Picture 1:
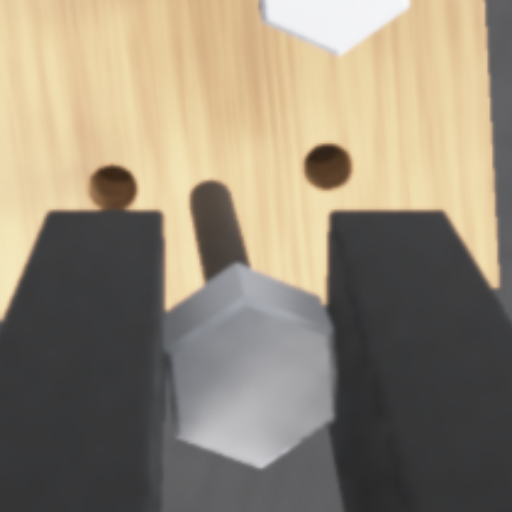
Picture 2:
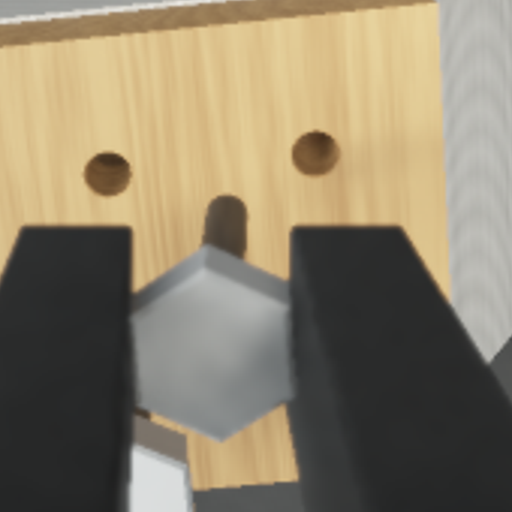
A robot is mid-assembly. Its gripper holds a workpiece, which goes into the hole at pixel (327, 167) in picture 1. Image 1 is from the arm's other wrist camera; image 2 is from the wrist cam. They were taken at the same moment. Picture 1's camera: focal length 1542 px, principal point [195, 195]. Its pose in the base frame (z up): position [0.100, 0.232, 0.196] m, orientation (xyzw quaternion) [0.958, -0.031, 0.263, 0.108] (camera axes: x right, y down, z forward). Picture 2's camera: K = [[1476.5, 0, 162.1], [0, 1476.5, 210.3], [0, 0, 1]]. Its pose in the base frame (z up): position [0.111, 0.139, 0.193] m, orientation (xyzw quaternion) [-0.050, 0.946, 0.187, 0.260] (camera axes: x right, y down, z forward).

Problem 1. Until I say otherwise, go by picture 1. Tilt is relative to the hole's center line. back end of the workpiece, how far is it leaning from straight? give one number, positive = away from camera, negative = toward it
+4°
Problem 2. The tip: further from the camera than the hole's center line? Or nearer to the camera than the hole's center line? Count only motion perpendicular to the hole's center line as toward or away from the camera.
nearer
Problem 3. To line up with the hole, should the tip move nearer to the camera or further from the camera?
further
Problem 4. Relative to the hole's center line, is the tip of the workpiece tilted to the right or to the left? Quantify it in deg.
3° left
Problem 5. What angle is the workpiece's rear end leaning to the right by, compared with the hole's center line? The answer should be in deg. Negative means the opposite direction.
+3
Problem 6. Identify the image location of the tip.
[210, 200]
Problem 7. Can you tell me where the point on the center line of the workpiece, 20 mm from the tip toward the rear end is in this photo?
[228, 278]
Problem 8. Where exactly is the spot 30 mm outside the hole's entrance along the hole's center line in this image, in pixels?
[355, 257]
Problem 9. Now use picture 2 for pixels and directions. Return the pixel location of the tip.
[226, 214]
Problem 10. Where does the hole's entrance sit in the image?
[108, 175]
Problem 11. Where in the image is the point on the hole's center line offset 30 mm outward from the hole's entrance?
[97, 272]
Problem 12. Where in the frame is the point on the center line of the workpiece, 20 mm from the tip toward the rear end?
[220, 274]
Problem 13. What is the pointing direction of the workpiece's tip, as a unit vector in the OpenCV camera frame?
[0.07, -0.27, 0.96]
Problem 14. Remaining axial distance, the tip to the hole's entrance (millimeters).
13.1 mm
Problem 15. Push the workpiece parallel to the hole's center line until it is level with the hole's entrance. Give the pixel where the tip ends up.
[222, 176]
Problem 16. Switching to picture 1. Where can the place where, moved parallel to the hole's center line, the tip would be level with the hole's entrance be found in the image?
[209, 165]
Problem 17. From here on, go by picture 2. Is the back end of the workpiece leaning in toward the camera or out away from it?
toward
